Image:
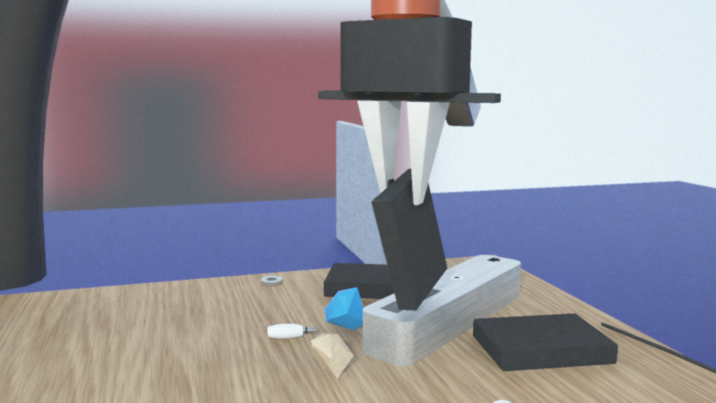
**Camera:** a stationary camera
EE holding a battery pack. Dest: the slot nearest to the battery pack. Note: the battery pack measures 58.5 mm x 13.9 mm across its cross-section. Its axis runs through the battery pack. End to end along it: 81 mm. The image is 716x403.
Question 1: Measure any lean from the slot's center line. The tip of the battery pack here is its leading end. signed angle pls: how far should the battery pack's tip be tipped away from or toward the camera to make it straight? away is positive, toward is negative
-9°
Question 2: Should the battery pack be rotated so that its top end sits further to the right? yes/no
yes
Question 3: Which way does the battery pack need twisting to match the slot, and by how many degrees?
Clockwise, 8°
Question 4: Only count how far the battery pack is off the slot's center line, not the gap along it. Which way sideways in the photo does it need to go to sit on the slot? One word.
left
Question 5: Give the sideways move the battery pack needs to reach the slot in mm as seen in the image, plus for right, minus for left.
-8.7 mm
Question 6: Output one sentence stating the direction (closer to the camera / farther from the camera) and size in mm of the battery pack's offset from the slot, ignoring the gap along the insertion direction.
The battery pack is 3.5 mm closer to the camera.
